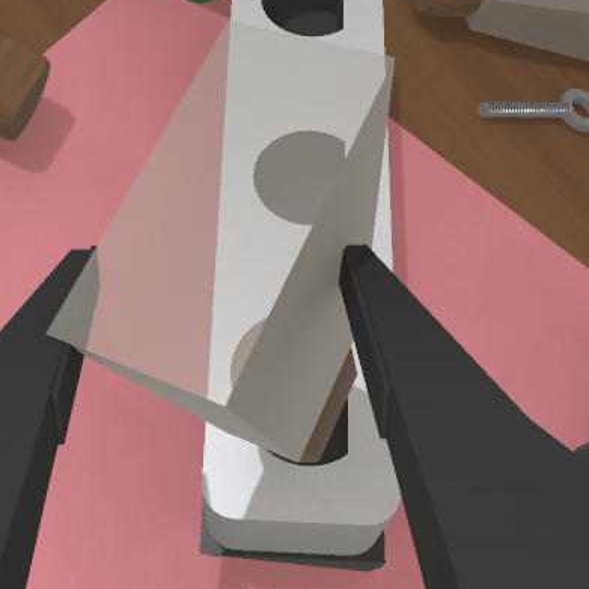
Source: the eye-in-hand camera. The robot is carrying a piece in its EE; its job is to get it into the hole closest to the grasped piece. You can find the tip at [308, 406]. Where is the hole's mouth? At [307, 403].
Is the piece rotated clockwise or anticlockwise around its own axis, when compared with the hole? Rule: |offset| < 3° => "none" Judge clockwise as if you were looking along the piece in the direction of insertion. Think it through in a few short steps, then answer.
Across its tip, its midline runs from [269, 391] to [348, 422]
Matched to the hole, that would run from [265, 407] to [352, 405]
So it's rolled about 23° clockwise
Final answer: Clockwise
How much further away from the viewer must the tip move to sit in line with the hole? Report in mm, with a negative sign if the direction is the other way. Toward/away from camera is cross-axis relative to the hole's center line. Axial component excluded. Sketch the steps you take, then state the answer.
Tip at [308, 406], hole at [307, 403]
Gap along the axis ≈ 7.4 mm
Pushed straight in, it lands at [305, 419]
Its miss has a component of 15.9 px toward the viewer
Scale that way ≈ 4.68 px/mm
Offset = 15.9 / 4.68 = 3.4 mm
Final answer: 3.4
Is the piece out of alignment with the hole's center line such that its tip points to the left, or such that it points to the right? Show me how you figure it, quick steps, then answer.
Tip at [308, 406]
50 mm back along its center line: [264, 291]
If it were straight, that would be at [331, 293]
The difference has a component of 66.1 px to the left
At about 6.87 px/mm, that's 66.1 / 6.87 = 9.6 mm
Its rear end leans asin(9.6 / 50) = 11° that way, so its tip points to the right
Final answer: Right
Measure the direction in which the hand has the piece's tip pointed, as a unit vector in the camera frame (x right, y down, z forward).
[0.21, 0.45, 0.87]
